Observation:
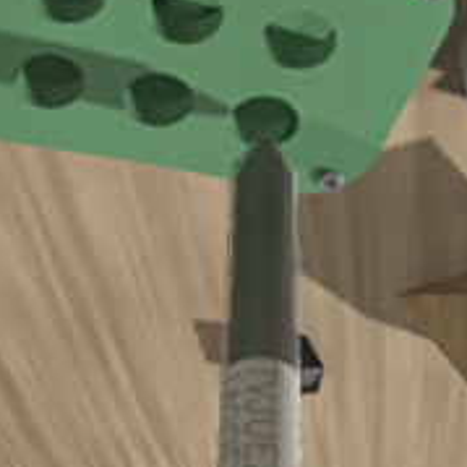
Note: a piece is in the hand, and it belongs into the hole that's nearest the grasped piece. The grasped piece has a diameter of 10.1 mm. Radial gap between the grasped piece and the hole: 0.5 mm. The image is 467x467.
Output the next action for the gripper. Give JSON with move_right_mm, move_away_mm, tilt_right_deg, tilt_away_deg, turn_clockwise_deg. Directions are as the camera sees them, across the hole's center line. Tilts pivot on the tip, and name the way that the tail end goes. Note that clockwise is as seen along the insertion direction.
{"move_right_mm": -0.1, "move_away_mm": -0.1, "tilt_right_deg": 1, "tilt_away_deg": 0, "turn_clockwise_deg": 0}
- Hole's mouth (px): (264, 122)
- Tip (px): (264, 139)
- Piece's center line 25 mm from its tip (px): (262, 249)
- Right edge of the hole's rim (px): (299, 122)
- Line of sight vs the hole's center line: 38.8°
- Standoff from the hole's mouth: 4 mm
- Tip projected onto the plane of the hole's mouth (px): (264, 122)
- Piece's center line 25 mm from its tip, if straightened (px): (264, 250)
